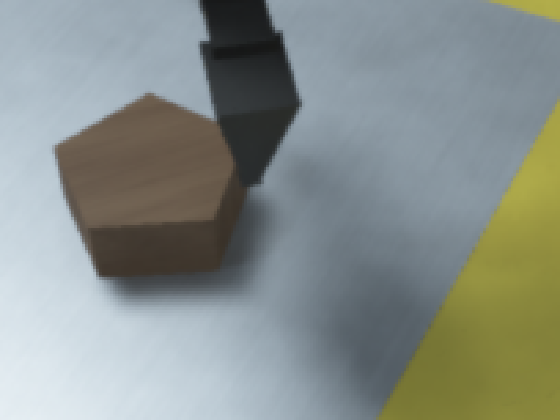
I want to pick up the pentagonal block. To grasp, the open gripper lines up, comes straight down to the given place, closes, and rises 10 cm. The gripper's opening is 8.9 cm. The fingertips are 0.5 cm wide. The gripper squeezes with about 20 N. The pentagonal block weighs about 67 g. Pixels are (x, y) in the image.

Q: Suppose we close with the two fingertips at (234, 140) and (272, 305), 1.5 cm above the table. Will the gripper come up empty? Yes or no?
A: Yes
